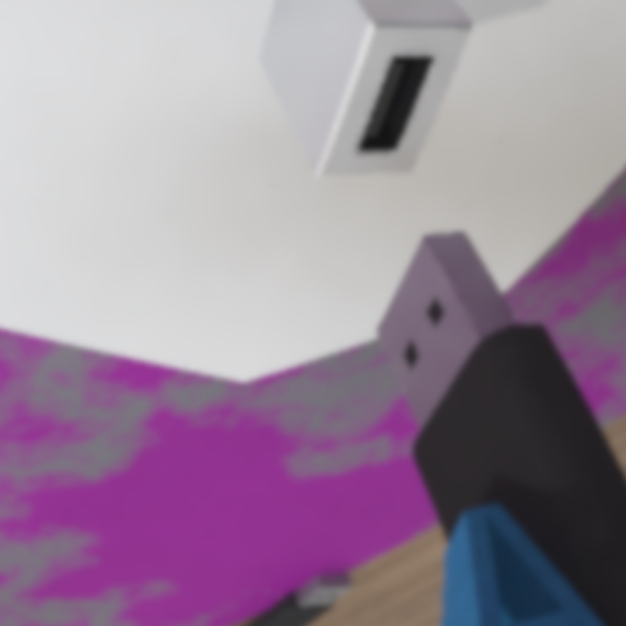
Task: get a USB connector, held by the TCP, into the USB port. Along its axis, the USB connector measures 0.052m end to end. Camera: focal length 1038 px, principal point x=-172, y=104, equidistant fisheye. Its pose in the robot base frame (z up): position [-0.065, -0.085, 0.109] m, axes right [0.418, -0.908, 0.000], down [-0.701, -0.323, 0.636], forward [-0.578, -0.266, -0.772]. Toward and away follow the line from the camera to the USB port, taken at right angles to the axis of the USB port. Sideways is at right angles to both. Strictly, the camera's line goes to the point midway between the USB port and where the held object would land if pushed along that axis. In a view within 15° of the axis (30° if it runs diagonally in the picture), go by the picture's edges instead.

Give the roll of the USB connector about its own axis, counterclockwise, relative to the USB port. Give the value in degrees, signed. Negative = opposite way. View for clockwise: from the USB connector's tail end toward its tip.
-0.8
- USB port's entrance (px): x=395, y=104

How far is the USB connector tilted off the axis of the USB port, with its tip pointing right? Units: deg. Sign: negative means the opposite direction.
-2.5

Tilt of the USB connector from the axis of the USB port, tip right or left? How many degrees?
2.5 deg left
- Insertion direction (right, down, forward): [0.00, -0.64, 0.77]

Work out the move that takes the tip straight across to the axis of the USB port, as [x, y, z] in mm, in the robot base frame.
[3.5, -6.8, 0.0]

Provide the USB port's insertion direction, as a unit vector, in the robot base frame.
[0.00, 0.00, -1.00]
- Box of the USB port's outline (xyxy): [355, 54, 435, 152]
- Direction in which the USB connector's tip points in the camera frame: [-0.02, -0.61, 0.79]
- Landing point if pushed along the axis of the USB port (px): x=330, y=107
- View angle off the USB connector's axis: 56.7 deg
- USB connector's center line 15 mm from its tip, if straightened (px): x=483, y=426

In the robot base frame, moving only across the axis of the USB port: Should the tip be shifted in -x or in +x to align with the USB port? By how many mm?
3.5 mm +x

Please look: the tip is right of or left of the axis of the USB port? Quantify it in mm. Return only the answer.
6.0 mm left

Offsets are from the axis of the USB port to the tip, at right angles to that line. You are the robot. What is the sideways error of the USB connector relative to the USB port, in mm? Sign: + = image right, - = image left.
-6.0 mm
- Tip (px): x=418, y=281
